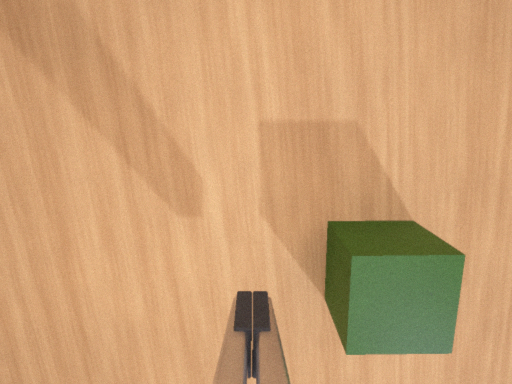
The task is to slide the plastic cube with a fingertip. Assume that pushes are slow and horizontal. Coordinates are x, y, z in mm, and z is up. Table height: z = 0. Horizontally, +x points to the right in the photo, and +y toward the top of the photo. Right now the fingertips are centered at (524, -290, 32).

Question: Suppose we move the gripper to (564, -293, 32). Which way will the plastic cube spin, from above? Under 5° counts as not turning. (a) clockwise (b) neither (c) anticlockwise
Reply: c
